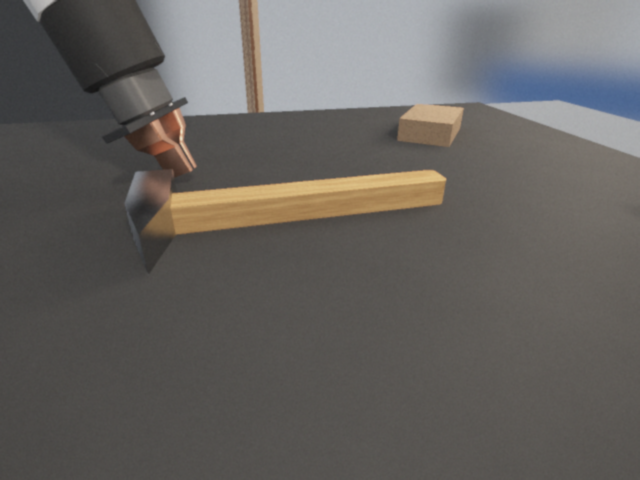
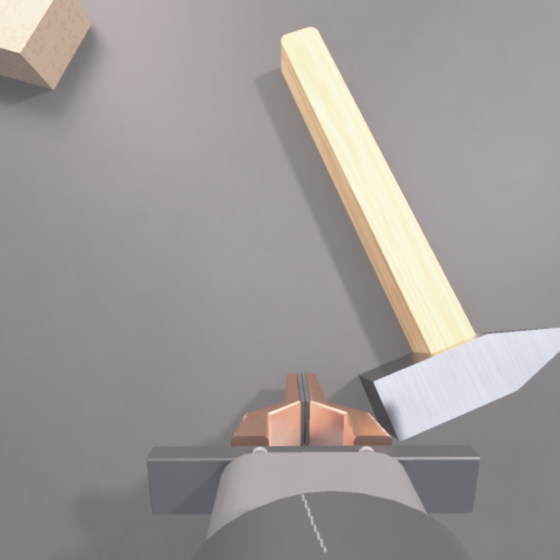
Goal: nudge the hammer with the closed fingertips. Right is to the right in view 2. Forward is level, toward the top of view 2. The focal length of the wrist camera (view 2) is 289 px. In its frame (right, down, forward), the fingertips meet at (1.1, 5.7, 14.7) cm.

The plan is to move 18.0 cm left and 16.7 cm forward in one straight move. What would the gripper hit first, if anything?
Nothing
